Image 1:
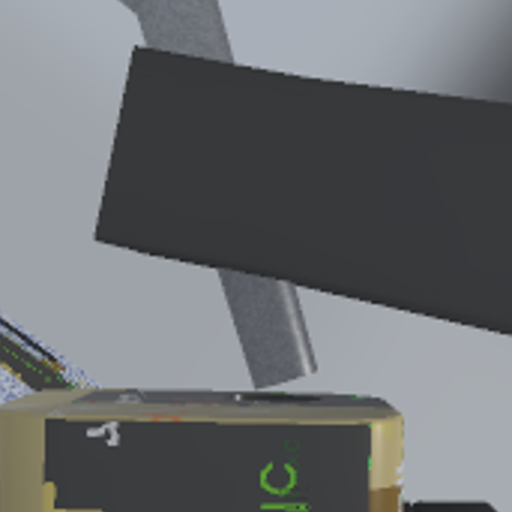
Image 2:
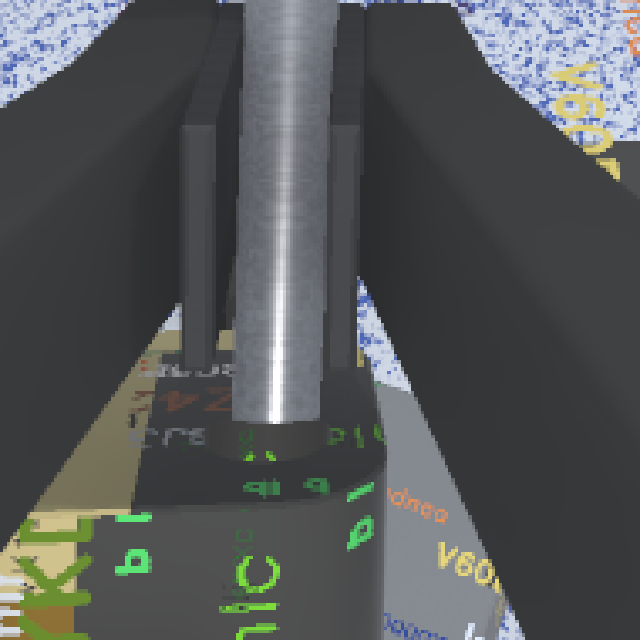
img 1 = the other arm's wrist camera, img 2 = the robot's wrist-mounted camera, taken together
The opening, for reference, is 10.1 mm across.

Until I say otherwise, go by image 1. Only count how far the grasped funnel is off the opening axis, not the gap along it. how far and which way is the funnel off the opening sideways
1 mm right

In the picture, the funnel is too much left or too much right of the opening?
Too much right

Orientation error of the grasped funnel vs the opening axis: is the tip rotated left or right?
Right

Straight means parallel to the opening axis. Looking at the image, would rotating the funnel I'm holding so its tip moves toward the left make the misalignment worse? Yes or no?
No

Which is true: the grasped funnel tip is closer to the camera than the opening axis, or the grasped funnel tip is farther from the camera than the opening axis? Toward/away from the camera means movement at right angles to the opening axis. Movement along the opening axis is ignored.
Farther

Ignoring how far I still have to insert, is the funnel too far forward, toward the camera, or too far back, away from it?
It's too far back.
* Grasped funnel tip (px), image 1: (286, 380)
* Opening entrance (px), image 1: (272, 398)
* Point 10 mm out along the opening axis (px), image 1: (274, 298)
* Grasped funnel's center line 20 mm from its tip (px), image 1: (230, 190)
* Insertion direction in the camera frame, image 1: [-0.02, 1.00, -0.01]
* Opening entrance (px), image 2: (267, 434)
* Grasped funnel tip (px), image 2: (275, 418)
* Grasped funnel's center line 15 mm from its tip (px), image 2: (283, 217)
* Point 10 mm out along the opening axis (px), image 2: (270, 306)
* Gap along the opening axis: 2 mm
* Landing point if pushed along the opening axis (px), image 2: (275, 441)
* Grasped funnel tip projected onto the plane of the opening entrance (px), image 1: (286, 397)
